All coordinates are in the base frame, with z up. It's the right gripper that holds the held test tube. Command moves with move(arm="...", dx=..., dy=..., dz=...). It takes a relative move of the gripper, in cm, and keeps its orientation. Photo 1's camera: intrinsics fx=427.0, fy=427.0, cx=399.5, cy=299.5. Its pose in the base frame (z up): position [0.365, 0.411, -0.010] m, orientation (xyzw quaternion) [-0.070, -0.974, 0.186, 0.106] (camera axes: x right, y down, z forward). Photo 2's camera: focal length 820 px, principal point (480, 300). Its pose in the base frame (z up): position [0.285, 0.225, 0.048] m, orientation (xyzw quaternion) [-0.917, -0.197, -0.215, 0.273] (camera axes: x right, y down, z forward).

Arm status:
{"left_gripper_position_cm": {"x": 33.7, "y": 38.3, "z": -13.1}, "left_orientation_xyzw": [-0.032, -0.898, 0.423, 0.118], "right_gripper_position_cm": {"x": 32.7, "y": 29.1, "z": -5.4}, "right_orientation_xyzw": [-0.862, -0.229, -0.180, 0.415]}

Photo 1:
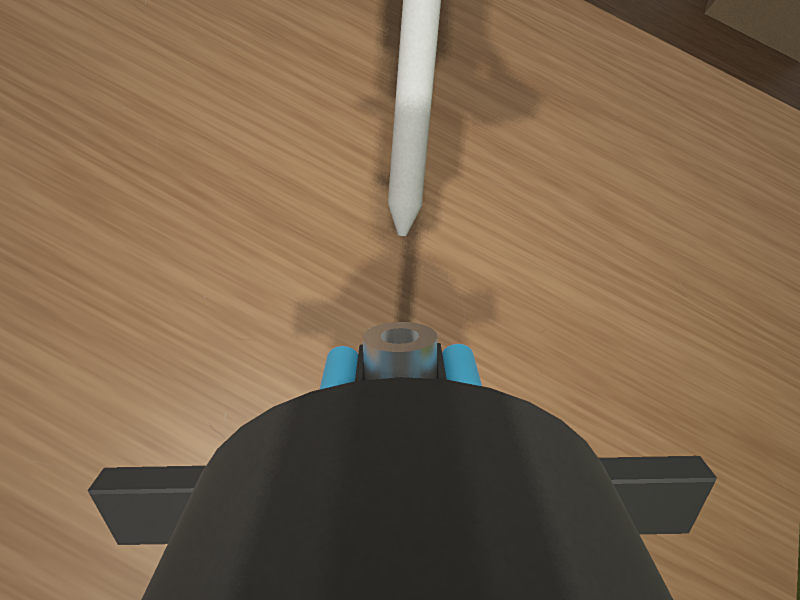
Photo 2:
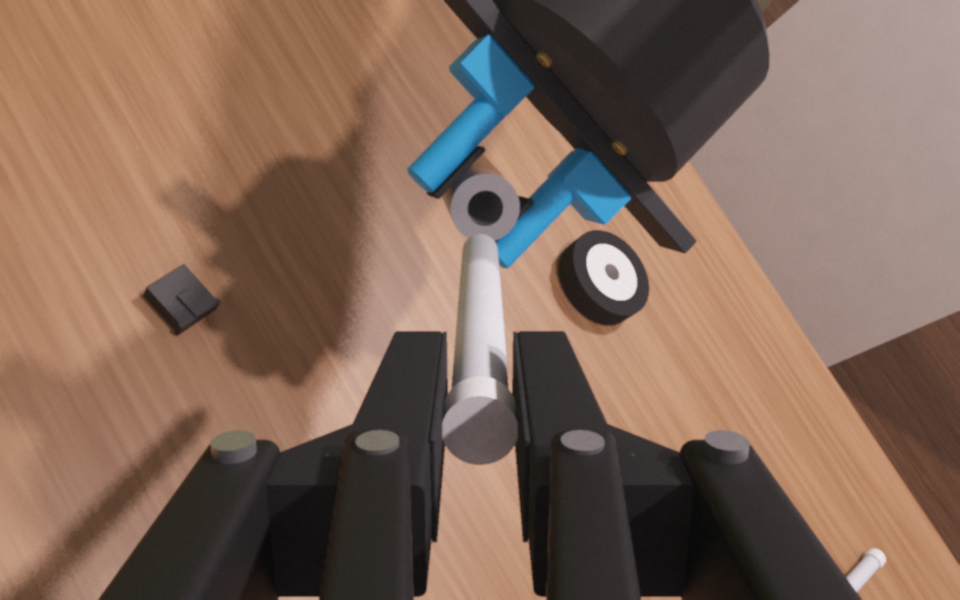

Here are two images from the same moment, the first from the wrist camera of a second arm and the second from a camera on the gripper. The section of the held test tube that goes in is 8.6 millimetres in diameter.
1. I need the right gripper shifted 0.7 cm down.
move(arm="right", dx=0.0, dy=0.0, dz=-0.7)
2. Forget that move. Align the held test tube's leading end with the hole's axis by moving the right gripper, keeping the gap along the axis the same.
move(arm="right", dx=0.2, dy=0.4, dz=0.4)
